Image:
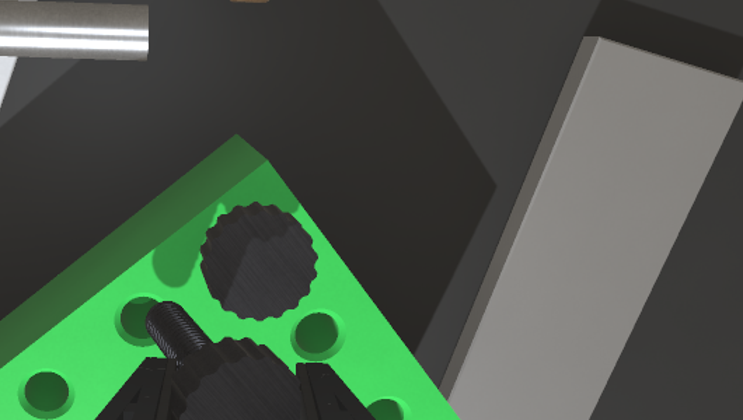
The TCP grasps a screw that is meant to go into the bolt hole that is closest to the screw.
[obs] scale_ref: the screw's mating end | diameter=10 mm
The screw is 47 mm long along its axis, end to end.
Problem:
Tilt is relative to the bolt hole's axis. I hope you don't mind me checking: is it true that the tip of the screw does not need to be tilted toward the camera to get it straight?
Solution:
Yes

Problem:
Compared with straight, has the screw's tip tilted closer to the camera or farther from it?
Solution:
Closer to the camera.

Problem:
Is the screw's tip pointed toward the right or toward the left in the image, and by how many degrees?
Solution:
Toward the left, 13°

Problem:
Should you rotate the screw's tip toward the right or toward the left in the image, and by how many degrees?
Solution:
Toward the right, 13°

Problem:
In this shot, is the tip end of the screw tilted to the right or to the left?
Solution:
It's tilted to the left.

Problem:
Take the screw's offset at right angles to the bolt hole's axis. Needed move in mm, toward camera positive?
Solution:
-2.0 mm

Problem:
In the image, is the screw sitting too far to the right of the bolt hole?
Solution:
Yes

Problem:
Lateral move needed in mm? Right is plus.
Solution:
-5.0 mm
